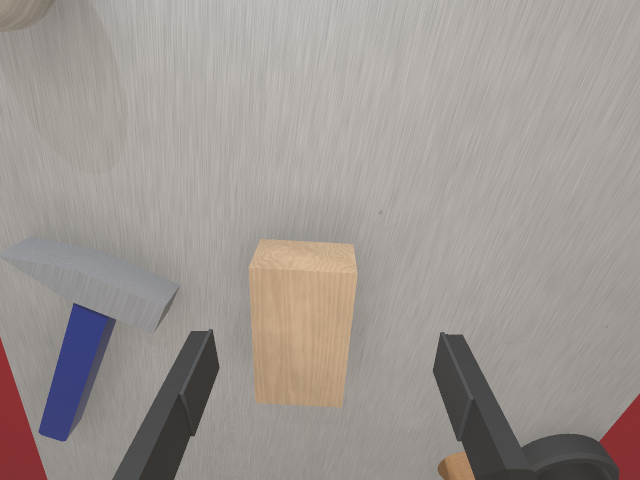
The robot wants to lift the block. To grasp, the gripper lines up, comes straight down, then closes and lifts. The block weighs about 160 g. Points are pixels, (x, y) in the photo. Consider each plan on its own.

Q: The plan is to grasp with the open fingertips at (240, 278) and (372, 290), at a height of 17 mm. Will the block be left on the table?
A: No.

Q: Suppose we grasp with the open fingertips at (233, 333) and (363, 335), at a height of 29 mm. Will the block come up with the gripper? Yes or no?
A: Yes

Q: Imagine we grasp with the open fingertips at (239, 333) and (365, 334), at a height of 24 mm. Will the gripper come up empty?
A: No.

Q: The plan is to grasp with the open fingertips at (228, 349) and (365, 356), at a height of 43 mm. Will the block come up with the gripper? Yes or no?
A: No

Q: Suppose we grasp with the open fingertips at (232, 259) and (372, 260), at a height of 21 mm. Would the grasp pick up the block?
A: Yes.

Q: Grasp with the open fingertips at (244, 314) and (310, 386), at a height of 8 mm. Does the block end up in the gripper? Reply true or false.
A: false
